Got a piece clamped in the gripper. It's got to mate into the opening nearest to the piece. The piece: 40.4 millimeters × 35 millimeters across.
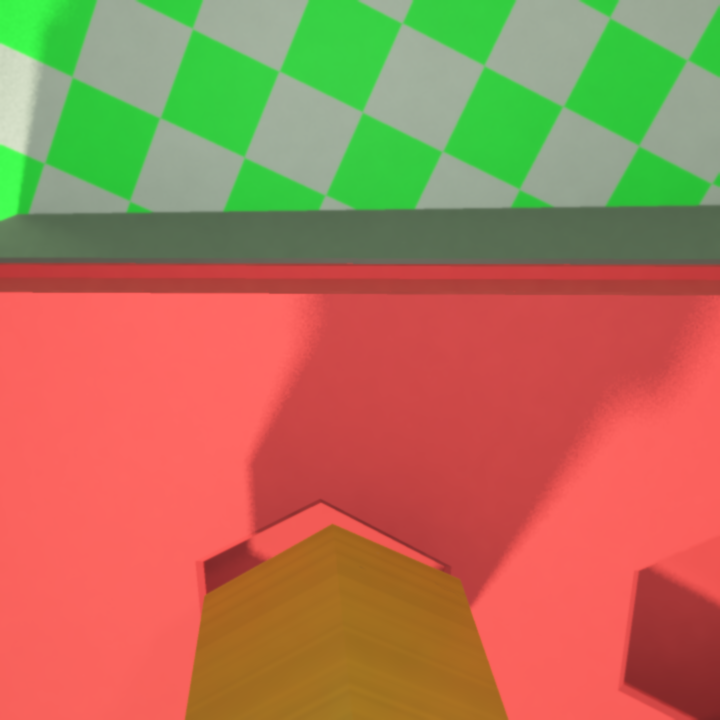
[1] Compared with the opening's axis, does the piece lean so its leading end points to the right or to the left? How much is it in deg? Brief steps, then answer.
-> Leading end at (335, 646)
10 mm back along its center line: (340, 701)
If it were straight, that would be at (329, 700)
The difference has a component of 10.7 px to the right
At about 7.75 px/mm, that's 10.7 / 7.75 = 1.4 mm
Its tail end leans asin(1.4 / 10) = 8° that way, so its leading end points to the left
So: 8° left
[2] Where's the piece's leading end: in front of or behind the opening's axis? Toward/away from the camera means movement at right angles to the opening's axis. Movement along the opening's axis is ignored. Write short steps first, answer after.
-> Leading end at (335, 646), opening at (324, 624)
Gap along the axis ≈ 12.0 mm
Pushed straight in, it lands at (341, 593)
Its miss has a component of 33.3 px toward the viewer
Scale that way ≈ 5.24 px/mm
Offset = 33.3 / 5.24 = 6.4 mm
So: in front
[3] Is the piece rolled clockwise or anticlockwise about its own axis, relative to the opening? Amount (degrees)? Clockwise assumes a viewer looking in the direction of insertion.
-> 0°
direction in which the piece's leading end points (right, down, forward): [-0.09, -0.35, 0.93]
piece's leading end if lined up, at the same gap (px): (316, 680)
